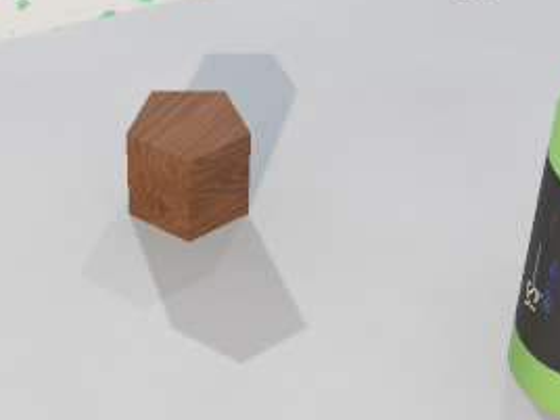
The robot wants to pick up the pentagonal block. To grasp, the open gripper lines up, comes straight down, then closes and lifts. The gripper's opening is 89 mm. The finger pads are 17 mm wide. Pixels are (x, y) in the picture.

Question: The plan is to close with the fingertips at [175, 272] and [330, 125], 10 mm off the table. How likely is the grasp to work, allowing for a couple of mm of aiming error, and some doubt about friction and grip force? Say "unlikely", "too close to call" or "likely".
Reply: too close to call
